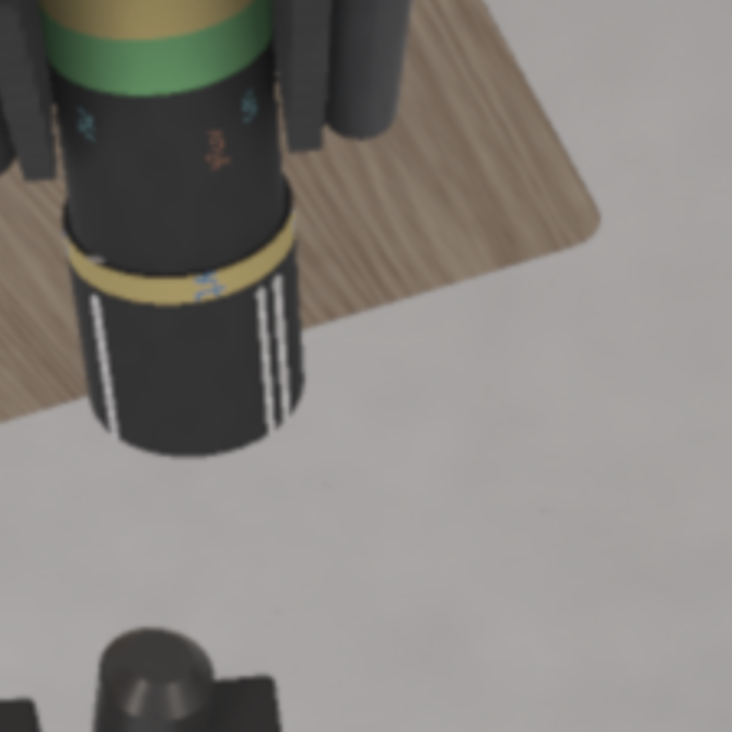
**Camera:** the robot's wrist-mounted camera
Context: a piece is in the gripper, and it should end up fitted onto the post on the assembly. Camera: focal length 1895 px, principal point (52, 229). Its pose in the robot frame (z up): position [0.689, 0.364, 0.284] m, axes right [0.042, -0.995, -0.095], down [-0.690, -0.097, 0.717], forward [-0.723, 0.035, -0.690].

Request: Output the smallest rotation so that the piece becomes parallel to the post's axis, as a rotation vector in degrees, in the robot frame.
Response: [-1, 0, -10]
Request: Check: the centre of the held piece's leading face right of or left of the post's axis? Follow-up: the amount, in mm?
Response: 0.0 mm
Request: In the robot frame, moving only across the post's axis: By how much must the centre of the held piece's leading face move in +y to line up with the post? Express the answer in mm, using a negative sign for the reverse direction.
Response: 0.0
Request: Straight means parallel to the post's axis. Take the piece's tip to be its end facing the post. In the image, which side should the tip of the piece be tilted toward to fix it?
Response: Left
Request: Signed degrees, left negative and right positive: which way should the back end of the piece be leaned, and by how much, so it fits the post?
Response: +10°
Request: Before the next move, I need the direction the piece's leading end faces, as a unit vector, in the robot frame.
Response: [-0.97, -0.18, 0.14]
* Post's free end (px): (158, 657)
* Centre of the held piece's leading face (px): (196, 384)
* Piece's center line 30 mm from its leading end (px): (158, 32)
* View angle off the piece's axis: 48 degrees
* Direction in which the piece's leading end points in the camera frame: [0.13, 0.79, 0.60]
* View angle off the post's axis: 40 degrees
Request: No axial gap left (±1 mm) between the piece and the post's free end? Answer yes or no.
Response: No
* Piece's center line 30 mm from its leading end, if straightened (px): (244, 33)
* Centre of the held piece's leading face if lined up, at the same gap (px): (196, 383)
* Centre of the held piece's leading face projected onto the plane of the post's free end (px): (158, 658)
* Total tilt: 10 degrees
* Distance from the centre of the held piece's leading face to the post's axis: 0.1 mm
